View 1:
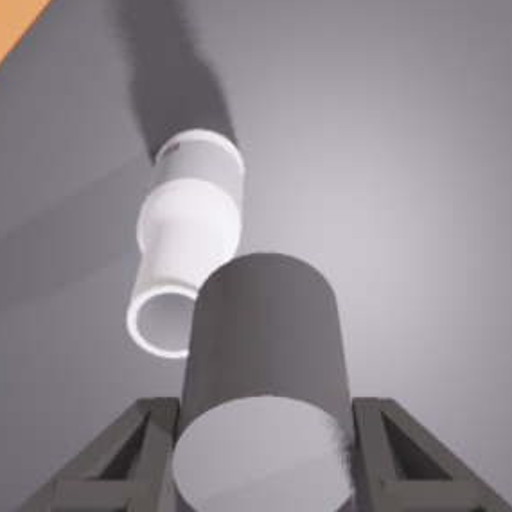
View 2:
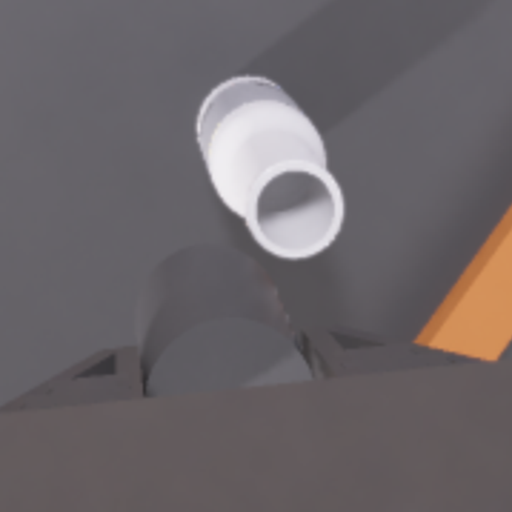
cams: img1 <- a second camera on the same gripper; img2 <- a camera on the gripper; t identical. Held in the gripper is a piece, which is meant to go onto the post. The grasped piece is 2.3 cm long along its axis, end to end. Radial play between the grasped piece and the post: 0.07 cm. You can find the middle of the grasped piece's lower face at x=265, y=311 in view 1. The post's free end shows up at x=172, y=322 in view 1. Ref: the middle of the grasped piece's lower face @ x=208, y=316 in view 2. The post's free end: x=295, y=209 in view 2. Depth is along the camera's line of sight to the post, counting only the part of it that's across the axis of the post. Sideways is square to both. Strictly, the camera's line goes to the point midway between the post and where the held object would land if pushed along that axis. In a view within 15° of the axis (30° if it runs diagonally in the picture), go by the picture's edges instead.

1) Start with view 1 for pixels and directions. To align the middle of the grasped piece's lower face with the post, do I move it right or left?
Left
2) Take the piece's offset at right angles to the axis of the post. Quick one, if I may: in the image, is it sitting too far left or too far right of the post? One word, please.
right
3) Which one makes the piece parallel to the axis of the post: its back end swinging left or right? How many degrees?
0°
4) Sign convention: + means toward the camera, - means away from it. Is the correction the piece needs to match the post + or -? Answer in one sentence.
The correction is -.
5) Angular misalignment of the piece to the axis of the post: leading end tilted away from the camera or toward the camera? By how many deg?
0°
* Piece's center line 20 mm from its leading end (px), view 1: x=265, y=441
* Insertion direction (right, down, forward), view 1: [0.00, -0.37, 0.93]
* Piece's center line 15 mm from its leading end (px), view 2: x=221, y=370
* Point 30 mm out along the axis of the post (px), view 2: x=344, y=297
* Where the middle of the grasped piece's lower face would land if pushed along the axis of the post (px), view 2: x=201, y=289
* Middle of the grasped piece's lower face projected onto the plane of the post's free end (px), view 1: x=265, y=269
